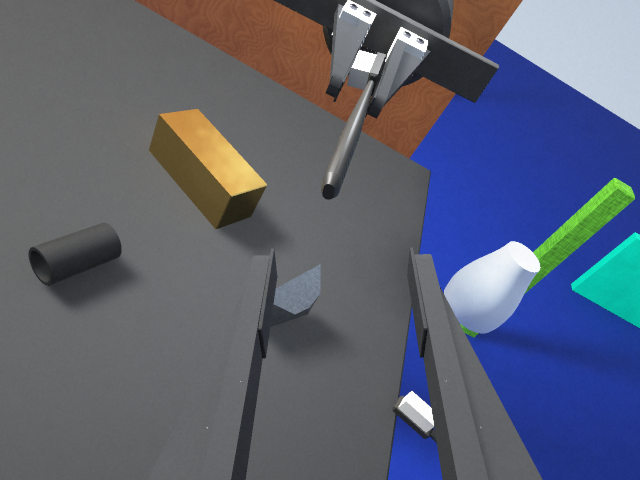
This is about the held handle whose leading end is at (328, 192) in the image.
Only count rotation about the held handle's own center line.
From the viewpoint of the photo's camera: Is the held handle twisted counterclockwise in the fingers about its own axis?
Yes

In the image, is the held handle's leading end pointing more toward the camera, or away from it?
Toward

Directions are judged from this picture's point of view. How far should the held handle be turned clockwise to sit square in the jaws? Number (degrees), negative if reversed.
12.4
